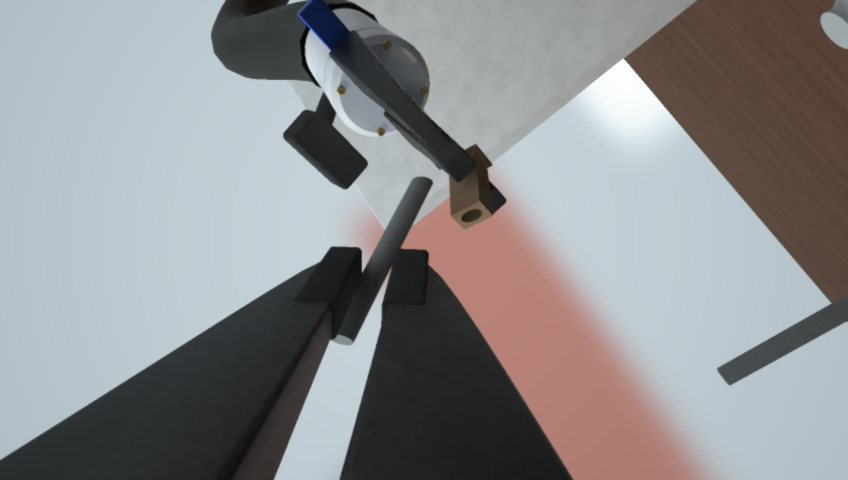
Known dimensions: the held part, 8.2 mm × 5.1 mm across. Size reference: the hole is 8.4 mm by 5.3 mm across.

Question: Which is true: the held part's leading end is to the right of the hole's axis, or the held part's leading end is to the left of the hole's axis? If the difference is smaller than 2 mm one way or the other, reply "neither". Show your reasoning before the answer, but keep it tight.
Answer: Tip at (422, 182), hole at (471, 215)
Gap along the axis ≈ 2.5 mm
Pushed straight in, it lands at (422, 177)
Its miss has a component of 48.2 px to the left
Scale that way ≈ 2.92 px/mm
Offset = 48.2 / 2.92 = 16.5 mm
Final answer: Left
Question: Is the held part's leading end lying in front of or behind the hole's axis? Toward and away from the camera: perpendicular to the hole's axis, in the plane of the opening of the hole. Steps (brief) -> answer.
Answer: Tip at (422, 182), hole at (471, 215)
Gap along the axis ≈ 2.5 mm
Pushed straight in, it lands at (422, 177)
Its miss has a component of 40.1 px toward the viewer
Scale that way ≈ 2.17 px/mm
Offset = 40.1 / 2.17 = 18.5 mm
Final answer: In front
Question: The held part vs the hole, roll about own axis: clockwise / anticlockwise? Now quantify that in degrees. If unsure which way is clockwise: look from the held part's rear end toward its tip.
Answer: 11° clockwise
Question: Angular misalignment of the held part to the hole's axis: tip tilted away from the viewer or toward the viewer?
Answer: Toward
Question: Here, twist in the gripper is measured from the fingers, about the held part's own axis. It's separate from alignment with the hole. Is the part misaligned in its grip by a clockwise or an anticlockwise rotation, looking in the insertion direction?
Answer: Anticlockwise
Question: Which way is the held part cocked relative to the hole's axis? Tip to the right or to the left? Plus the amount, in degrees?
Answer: 20° right
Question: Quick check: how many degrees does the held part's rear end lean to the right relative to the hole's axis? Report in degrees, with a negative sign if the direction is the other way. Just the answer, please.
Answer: -20
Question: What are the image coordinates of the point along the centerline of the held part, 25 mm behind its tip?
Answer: (392, 238)
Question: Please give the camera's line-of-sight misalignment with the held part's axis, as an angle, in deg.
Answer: 50
